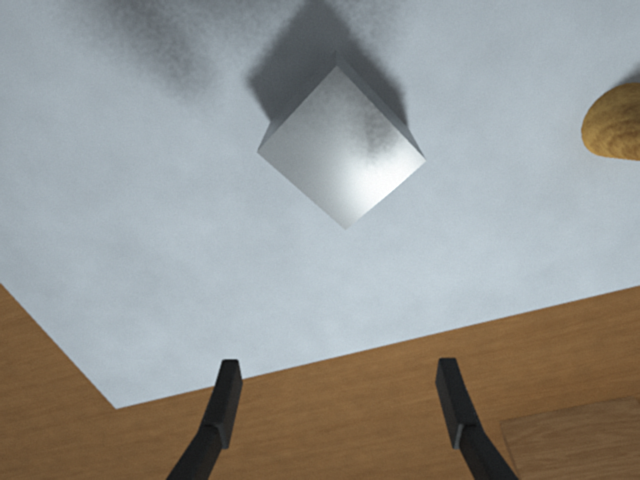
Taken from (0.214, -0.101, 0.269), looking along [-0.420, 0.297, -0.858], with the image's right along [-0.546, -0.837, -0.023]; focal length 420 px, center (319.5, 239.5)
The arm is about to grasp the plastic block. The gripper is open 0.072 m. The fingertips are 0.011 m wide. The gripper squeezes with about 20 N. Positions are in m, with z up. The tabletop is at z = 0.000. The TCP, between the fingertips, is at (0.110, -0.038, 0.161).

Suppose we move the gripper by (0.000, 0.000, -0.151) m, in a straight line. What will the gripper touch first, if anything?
Nothing

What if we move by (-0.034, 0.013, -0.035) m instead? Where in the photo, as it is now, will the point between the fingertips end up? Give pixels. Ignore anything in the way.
(351, 364)

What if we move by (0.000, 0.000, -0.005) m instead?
(337, 360)
